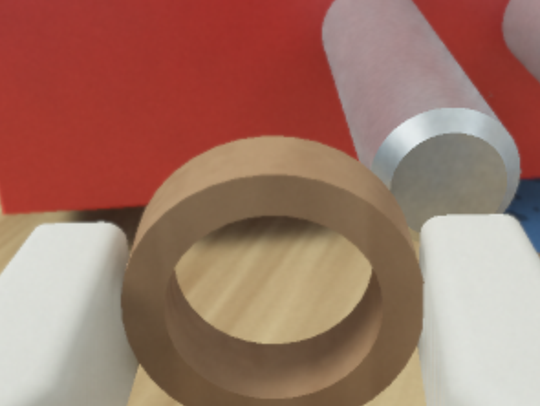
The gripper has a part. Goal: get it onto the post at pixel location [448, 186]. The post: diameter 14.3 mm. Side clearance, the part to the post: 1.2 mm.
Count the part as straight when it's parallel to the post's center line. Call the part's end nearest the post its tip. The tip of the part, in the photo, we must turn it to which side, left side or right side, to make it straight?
left
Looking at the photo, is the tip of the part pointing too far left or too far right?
It's pointing too far right.
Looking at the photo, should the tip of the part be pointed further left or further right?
It should be pointed further left.
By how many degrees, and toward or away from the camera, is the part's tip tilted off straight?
2 degrees, away from the camera.
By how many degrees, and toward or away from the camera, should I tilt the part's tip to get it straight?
2 degrees, toward the camera.
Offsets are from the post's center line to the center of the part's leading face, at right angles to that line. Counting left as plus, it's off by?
16.6 mm
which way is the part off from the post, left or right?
left
